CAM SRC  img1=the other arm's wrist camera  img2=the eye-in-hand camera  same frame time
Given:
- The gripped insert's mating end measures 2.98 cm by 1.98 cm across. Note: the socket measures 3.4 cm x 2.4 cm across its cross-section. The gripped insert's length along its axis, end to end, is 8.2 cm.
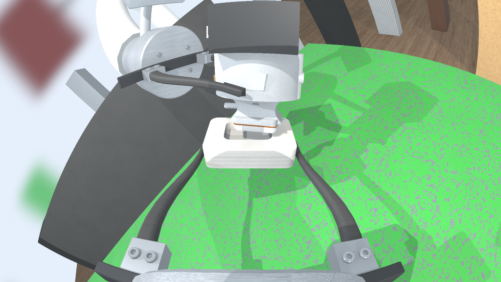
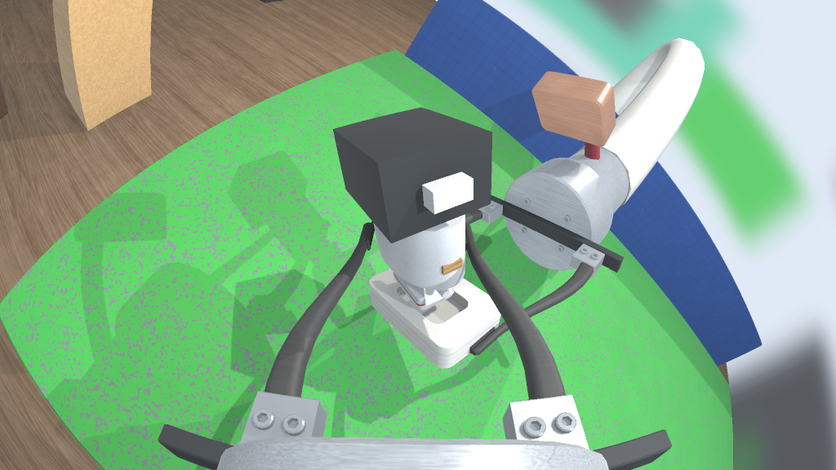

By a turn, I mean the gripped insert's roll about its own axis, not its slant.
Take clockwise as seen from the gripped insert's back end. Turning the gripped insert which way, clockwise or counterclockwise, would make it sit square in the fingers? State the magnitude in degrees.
Clockwise, 29.5°
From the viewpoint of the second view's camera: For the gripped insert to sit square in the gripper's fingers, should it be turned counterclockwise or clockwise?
Clockwise
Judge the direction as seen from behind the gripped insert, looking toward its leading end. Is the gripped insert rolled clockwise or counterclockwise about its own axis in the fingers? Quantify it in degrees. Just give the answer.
Counterclockwise, 29.5°
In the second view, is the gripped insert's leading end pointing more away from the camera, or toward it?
Away
